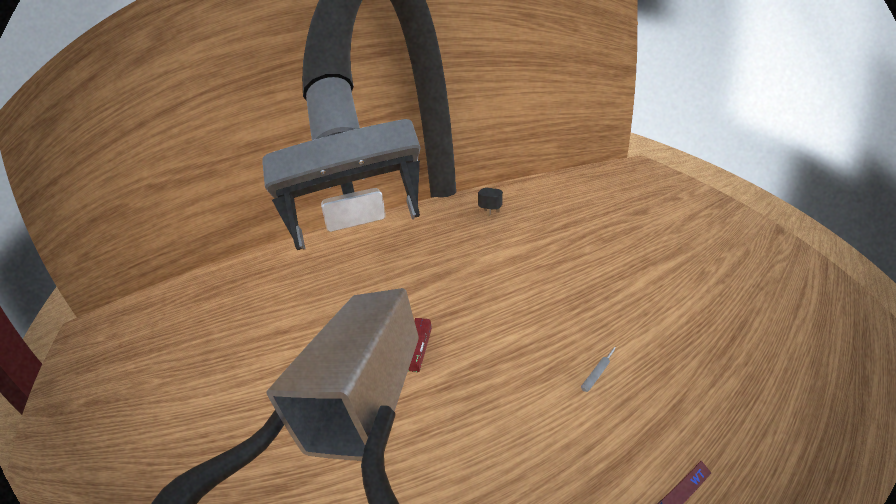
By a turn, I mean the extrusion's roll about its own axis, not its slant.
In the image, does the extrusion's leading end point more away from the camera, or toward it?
away
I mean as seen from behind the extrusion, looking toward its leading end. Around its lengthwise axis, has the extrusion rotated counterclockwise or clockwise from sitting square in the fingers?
counterclockwise
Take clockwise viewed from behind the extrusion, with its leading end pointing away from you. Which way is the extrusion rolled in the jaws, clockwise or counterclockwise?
counterclockwise
